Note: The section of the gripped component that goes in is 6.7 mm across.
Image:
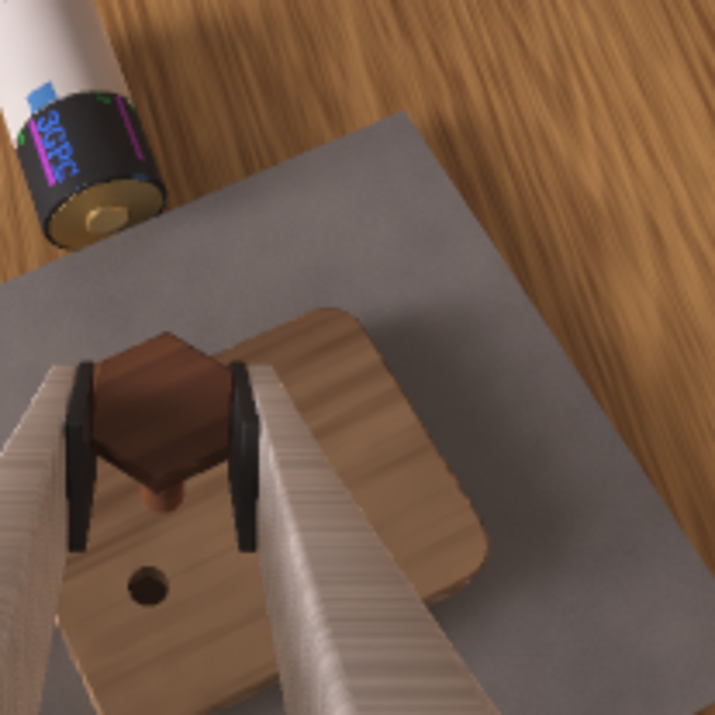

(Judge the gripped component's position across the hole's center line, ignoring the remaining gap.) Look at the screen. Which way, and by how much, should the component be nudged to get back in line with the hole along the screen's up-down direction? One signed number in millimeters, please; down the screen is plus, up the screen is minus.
+8 mm

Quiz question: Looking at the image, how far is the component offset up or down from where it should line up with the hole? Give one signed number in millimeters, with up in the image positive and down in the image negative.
+8 mm

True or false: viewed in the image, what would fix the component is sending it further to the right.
False

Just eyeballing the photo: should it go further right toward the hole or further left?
It should go further left.

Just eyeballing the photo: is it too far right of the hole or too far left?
It's too far right.
